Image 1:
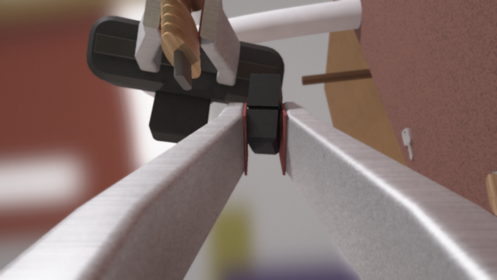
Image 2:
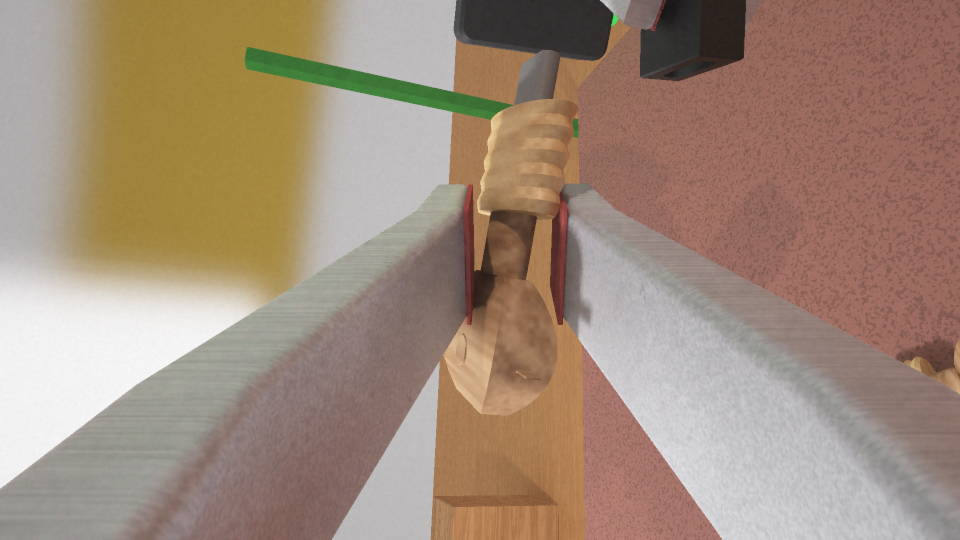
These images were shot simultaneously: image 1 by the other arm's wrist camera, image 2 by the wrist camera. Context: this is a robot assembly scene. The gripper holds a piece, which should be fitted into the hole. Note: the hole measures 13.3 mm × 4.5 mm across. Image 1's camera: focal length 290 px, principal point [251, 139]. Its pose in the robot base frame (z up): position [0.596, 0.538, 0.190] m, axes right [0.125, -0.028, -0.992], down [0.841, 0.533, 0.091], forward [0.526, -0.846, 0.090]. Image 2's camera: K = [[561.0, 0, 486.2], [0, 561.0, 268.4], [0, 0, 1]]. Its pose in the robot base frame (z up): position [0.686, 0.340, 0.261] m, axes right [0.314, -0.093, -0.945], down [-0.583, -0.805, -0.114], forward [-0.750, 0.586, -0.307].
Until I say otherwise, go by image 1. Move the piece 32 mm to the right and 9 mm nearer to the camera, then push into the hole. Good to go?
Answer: No. Swing the piece's tail end 10 degrees to the right and 4 degrees nearer to the camera, pivoting on its tip. Then make that move, and push it straight in.

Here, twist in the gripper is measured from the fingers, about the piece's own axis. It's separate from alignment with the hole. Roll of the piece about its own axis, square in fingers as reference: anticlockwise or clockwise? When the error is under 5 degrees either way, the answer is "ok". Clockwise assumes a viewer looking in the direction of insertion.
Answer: clockwise

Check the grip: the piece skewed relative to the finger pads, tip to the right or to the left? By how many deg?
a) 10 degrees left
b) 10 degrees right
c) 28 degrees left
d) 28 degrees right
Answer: b
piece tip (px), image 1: [183, 83]
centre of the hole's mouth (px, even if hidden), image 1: [267, 86]
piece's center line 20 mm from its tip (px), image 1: [182, 39]
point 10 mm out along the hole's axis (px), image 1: [269, 62]
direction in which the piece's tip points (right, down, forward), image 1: [0.10, 0.95, -0.31]
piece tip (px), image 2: [540, 60]
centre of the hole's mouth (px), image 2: [688, 69]
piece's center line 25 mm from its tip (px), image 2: [517, 192]
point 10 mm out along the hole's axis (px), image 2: [686, 119]
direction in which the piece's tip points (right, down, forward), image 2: [0.17, -0.98, -0.03]
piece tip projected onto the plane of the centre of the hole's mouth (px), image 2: [540, 57]
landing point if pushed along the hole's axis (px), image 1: [183, 84]
